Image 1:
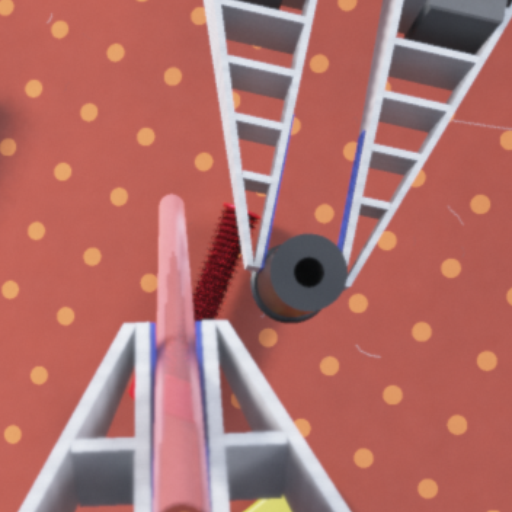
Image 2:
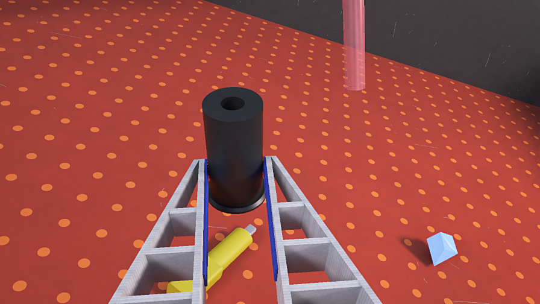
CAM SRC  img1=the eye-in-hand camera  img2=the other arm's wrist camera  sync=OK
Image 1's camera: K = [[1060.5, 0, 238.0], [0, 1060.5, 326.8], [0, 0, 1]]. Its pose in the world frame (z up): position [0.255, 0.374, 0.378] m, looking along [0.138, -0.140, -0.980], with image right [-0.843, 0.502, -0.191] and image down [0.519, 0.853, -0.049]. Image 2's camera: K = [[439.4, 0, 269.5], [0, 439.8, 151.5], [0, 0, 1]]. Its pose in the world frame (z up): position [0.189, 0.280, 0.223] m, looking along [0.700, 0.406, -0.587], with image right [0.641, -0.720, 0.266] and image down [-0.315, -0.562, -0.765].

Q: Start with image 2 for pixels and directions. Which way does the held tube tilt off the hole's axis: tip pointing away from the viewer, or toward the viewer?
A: Toward
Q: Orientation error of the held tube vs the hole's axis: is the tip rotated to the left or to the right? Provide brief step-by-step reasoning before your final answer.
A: Tip at [354, 88]
10 mm back along its center line: [354, 46]
If it were straight, that would be at [361, 51]
The difference has a component of 5.5 px to the left
At about 4.32 px/mm, that's 5.5 / 4.32 = 1.3 mm
Its rear end leans asin(1.3 / 10) = 7° that way, so its tip points to the right
Answer: Right
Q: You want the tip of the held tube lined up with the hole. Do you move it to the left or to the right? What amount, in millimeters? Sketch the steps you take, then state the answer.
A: Tip at [354, 88], hole at [232, 103]
Gap along the axis ≈ 7.3 mm
Pushed straight in, it lands at [350, 112]
Its miss has a component of 118.5 px to the right
Scale that way ≈ 3.88 px/mm
Offset = 118.5 / 3.88 = 30.5 mm
Answer: Left, 30.5 mm
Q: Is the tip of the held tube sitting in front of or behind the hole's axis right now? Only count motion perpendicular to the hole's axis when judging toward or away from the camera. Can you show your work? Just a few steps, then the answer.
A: Tip at [354, 88], hole at [232, 103]
Gap along the axis ≈ 7.3 mm
Pushed straight in, it lands at [350, 112]
Its miss has a component of 2.9 px toward the viewer
Scale that way ≈ 2.24 px/mm
Offset = 2.9 / 2.24 = 1.3 mm
Answer: In front
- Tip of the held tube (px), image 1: [171, 206]
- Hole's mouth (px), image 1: [309, 272]
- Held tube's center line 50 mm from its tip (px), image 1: [174, 275]
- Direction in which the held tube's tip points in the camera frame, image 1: [-0.07, -0.32, 0.95]
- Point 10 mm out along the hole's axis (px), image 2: [231, 69]
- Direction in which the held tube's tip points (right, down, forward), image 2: [0.09, 0.93, 0.37]
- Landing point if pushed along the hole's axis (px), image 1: [171, 211]
